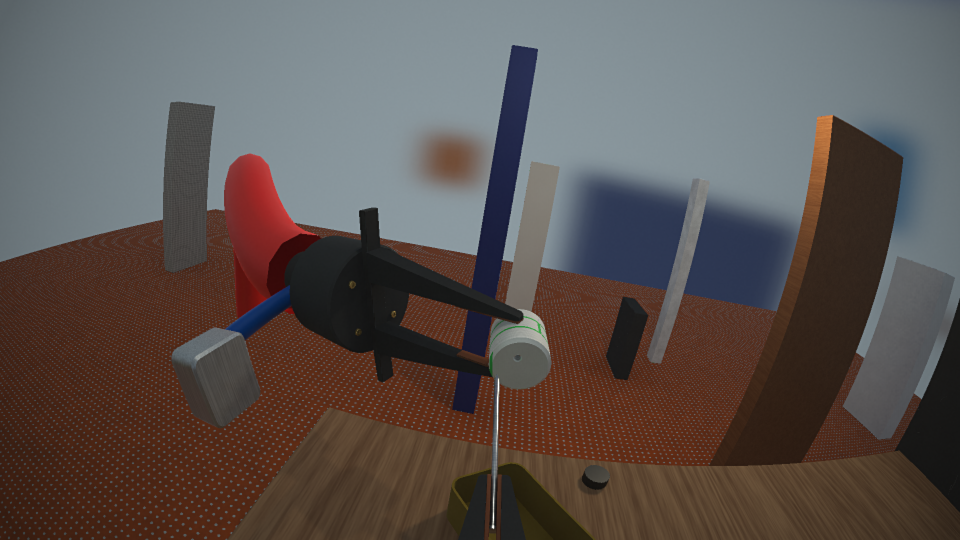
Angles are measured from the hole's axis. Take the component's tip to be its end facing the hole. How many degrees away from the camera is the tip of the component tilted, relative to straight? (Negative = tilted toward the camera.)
-11°
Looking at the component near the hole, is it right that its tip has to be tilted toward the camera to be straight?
No
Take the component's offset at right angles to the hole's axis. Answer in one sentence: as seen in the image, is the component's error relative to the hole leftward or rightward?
Its error is leftward.
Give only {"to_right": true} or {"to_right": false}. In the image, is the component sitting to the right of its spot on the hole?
{"to_right": false}
